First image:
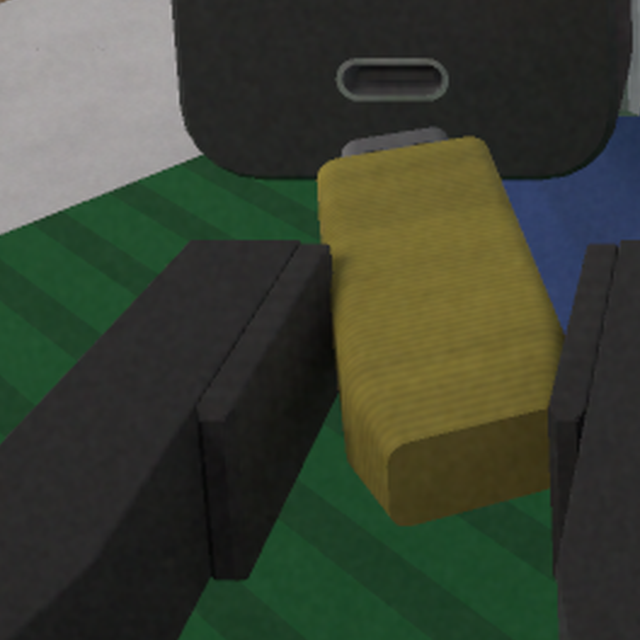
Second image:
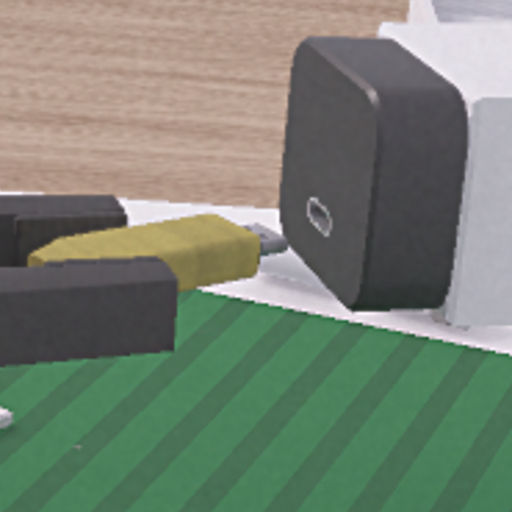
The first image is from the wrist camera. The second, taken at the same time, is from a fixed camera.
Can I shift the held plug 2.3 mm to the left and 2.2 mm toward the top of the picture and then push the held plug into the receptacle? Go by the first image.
No. Swing the held plug's rear end 22 degrees to the left, pivoting on its leading end. Then make that move, and slide it straight in.
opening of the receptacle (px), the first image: (392, 79)
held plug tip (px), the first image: (394, 146)
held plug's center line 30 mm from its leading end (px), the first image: (449, 359)
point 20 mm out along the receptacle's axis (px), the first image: (314, 195)
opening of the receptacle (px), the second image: (319, 216)
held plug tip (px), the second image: (271, 237)
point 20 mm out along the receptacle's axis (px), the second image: (190, 219)
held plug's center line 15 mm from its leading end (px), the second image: (191, 252)
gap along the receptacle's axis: 8.1 mm
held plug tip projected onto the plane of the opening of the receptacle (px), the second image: (323, 235)
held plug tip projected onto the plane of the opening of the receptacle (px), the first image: (420, 103)
